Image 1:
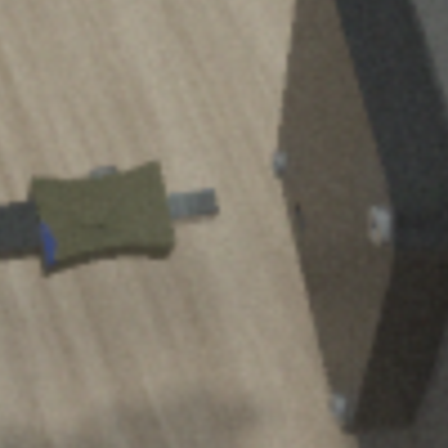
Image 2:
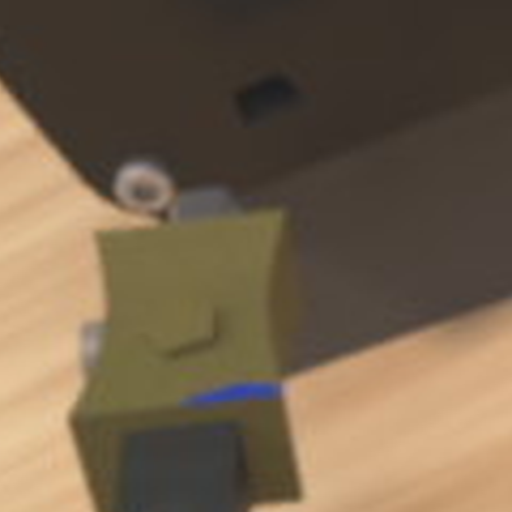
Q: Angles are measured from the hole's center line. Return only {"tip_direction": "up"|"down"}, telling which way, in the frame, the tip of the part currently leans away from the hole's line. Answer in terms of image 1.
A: {"tip_direction": "up"}
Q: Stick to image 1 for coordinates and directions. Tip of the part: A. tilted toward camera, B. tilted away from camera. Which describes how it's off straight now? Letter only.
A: B
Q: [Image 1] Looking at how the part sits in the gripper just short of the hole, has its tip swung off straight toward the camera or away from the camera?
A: Its tip has swung 6° away from the camera.
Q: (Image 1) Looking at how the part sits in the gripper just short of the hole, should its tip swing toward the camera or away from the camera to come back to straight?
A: Its tip should swing 6° toward the camera.
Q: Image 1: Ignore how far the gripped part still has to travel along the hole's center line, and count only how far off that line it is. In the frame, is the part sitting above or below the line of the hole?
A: Above
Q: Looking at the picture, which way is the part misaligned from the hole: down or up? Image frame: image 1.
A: Up
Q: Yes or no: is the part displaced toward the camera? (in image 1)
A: No
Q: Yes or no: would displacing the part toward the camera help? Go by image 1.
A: Yes
